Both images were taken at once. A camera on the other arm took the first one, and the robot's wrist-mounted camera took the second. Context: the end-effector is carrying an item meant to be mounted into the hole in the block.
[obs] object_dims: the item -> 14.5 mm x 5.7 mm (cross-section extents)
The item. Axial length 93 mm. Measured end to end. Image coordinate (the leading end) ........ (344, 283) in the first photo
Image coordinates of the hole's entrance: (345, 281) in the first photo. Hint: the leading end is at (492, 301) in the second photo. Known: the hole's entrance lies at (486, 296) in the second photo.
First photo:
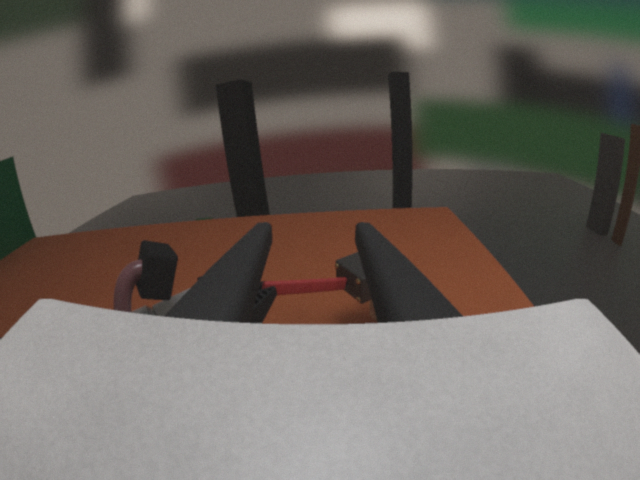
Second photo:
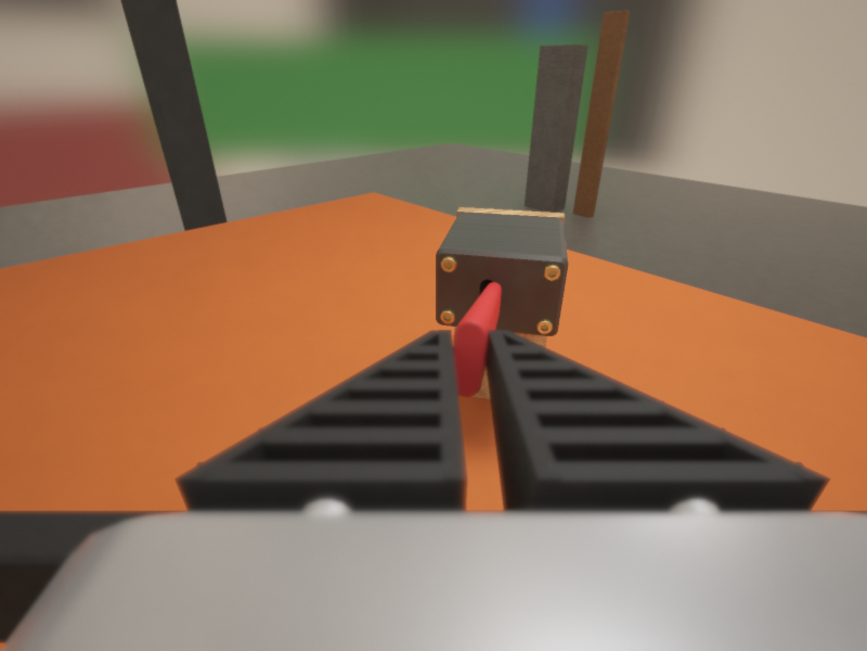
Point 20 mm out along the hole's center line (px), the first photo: (330, 287)
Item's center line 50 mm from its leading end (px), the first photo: (304, 286)
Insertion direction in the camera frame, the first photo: [0.87, -0.28, 0.41]
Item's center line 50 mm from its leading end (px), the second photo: (483, 322)
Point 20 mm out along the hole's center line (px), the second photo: (480, 321)
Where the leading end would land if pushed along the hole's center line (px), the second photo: (493, 297)
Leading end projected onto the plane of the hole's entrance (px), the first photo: (347, 282)

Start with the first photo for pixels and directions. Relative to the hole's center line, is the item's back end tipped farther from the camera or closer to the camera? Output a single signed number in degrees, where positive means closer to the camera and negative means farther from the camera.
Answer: 14

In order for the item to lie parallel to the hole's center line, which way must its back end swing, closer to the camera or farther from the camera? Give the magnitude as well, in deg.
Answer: Farther, 14°

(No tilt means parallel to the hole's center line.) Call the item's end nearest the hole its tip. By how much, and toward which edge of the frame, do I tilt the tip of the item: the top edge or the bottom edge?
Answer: 14° toward the top edge

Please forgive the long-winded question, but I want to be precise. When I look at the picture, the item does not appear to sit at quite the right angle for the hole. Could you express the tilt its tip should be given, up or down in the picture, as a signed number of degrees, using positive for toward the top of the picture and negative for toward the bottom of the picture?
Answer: +14°

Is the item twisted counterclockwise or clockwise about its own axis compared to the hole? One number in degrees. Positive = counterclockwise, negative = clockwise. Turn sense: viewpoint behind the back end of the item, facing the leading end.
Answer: 0

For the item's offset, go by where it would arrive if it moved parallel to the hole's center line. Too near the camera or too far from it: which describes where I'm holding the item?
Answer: Too near the camera.

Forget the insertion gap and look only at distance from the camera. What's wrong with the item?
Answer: Too close to the camera.
